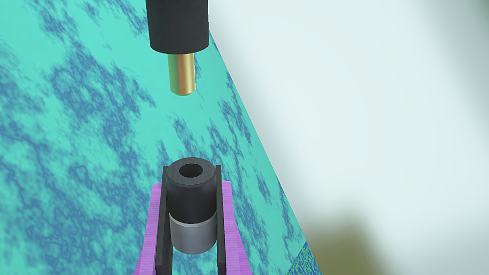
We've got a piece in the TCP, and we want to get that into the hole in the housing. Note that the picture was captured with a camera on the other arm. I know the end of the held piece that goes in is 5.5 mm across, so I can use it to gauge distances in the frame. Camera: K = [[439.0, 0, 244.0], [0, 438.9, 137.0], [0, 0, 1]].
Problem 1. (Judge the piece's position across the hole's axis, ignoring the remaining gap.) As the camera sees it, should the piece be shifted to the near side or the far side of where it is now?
the far side

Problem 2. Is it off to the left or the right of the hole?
left

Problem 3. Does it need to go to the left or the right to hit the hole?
right
